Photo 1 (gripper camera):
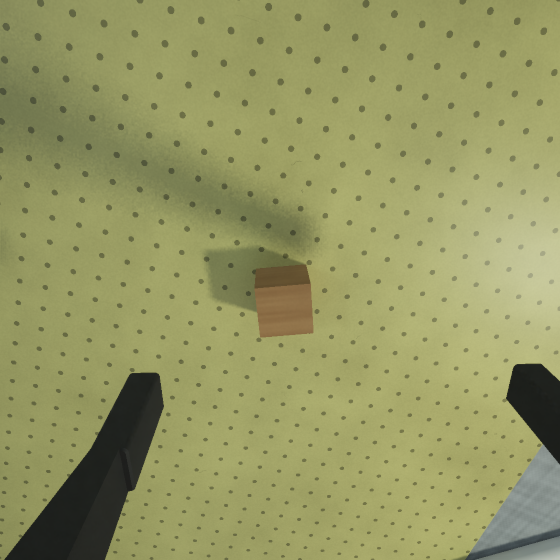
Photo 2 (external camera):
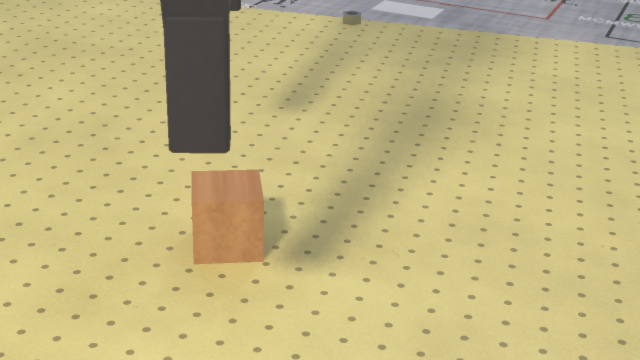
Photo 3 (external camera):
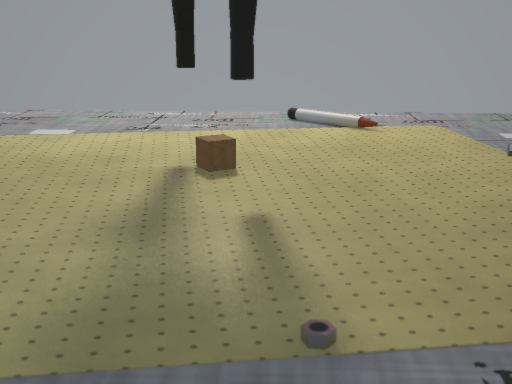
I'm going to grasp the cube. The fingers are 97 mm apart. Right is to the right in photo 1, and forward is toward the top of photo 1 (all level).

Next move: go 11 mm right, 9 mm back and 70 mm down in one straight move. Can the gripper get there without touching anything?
No.
